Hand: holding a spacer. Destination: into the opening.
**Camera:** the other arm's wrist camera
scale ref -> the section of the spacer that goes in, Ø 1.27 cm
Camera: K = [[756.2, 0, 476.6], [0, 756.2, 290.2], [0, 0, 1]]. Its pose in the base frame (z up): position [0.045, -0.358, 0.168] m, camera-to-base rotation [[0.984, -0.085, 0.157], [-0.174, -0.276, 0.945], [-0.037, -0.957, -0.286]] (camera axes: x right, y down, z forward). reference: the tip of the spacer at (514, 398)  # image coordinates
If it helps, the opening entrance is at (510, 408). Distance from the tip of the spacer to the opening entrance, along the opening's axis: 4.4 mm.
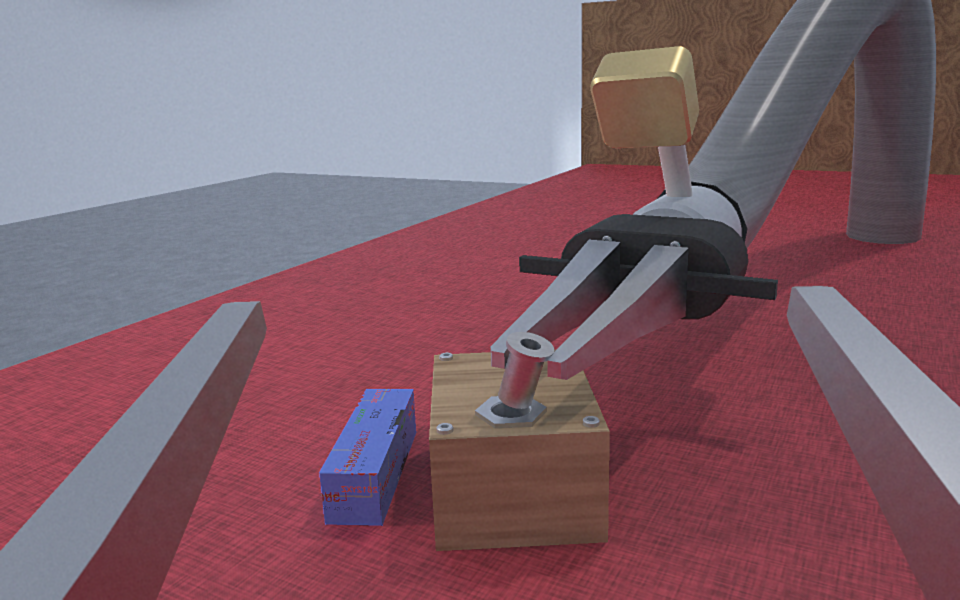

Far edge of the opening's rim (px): (510, 400)
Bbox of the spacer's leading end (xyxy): [498, 388, 531, 408]
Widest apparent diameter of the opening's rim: 38 px
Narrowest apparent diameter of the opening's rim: 17 px
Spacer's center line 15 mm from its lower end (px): (525, 363)
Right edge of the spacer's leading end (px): (531, 401)
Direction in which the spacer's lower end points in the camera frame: [-0.22, 0.88, 0.41]
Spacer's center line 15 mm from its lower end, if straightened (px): (513, 360)
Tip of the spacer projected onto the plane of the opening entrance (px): (515, 409)
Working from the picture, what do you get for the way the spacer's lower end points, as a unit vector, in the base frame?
[-0.23, 0.19, -0.96]
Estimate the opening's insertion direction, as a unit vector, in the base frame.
[0.00, 0.00, -1.00]
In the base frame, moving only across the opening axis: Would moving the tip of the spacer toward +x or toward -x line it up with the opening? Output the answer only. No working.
-x
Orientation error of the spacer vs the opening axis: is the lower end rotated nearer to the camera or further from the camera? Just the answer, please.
Further
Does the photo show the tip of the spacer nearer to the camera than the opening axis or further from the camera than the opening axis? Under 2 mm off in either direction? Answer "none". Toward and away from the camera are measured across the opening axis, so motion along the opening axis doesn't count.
none
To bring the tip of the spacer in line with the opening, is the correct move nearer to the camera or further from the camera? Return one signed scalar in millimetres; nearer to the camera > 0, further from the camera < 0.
-1
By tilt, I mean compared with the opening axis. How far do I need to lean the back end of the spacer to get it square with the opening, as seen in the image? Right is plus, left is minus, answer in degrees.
-15.0°
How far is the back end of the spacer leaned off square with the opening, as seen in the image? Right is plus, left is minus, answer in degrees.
15.0°
